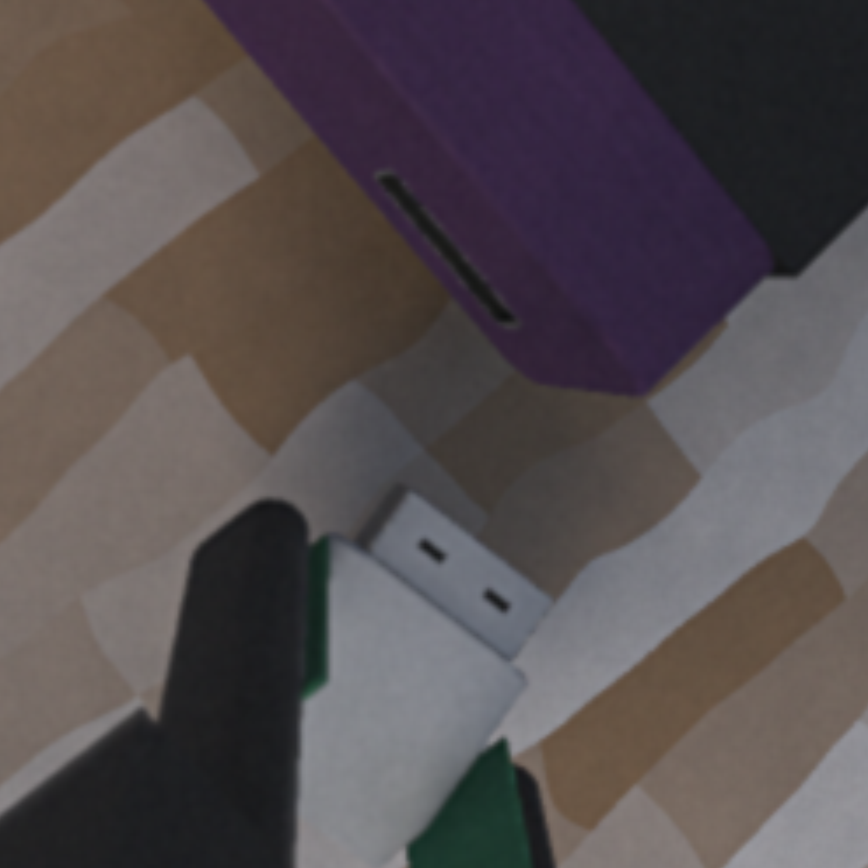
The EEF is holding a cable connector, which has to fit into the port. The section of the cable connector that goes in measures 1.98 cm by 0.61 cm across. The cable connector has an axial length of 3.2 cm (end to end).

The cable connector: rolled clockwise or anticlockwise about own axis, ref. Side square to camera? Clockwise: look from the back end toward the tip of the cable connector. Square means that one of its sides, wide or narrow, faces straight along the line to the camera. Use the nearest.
Clockwise
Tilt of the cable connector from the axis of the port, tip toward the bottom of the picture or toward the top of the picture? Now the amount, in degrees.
Up, 10°
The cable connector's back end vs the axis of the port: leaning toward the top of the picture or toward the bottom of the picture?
Down
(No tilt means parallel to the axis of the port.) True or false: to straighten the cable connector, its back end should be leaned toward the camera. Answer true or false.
true
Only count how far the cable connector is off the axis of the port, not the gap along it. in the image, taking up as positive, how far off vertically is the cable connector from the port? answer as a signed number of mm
-24 mm
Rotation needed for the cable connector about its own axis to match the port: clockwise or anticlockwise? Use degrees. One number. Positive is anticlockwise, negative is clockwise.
1
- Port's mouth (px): (447, 249)
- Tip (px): (476, 540)
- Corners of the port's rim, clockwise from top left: (375, 176), (393, 172), (520, 324), (498, 323)
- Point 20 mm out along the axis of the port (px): (305, 380)
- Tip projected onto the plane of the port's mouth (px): (596, 424)
